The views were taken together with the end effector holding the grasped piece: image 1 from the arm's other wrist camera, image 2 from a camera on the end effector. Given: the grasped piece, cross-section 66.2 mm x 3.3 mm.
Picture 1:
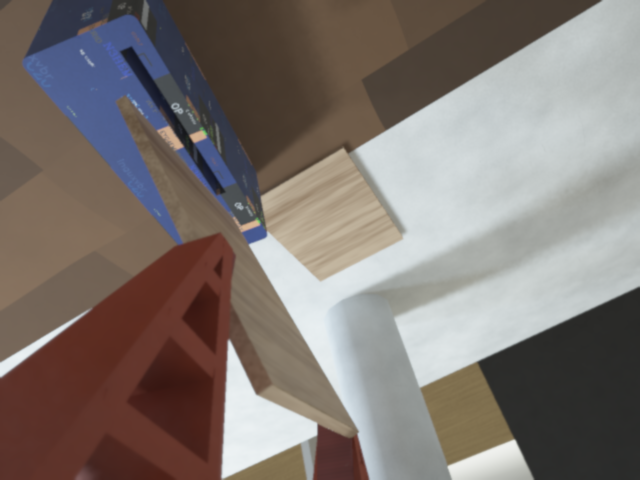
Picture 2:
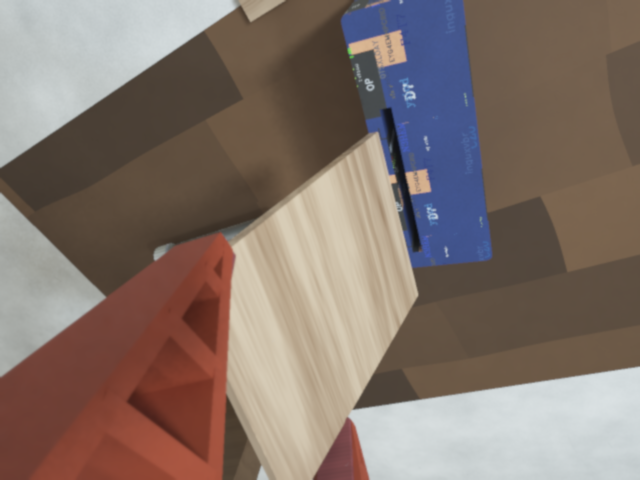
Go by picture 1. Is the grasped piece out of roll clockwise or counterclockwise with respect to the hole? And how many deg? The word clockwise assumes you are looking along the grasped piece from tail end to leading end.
counterclockwise, 3.4°
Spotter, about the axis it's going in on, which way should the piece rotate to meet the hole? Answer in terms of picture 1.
Clockwise
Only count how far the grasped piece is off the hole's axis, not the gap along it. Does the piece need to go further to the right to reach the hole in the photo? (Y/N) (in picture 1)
N
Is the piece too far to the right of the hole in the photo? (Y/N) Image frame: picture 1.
Y
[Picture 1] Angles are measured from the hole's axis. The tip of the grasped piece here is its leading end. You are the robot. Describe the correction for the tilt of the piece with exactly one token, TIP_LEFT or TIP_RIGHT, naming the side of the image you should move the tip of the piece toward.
TIP_RIGHT
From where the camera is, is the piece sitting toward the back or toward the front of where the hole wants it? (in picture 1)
front
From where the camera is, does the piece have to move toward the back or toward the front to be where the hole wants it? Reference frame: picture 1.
back
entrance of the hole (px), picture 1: (180, 132)
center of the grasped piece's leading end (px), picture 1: (184, 169)
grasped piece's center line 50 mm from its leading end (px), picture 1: (244, 277)
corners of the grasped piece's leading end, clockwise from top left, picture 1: (115, 100), (125, 94), (232, 217), (225, 221)
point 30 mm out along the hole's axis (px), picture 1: (180, 184)
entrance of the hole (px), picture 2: (403, 187)
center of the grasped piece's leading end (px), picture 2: (395, 219)
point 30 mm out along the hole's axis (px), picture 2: (398, 229)
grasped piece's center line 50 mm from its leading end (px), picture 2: (332, 297)
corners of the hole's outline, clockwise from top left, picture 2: (379, 109), (391, 107), (422, 251), (412, 252)
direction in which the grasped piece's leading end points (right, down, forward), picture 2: [0.48, -0.48, 0.73]
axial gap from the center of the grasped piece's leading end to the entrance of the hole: 23.2 mm
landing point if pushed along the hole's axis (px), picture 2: (399, 187)
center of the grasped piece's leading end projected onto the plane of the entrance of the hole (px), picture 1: (183, 130)
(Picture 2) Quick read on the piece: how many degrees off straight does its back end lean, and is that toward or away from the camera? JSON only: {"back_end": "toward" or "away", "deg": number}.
{"back_end": "toward", "deg": 3.6}
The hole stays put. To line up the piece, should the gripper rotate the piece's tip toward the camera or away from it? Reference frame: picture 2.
Rotate the tip 3.6° toward the camera.
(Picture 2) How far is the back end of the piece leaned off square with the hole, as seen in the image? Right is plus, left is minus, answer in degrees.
-17.5°
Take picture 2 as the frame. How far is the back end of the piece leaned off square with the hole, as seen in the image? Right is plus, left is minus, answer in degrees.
-17.5°
